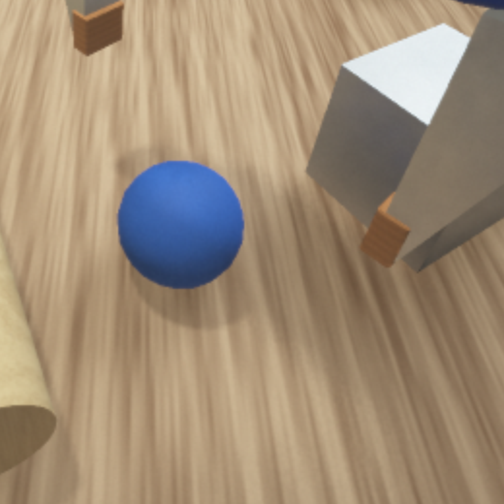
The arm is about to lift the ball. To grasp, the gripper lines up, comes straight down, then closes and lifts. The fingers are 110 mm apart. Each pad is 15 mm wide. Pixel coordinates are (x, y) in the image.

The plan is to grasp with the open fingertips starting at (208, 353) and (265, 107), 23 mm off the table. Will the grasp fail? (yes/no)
yes
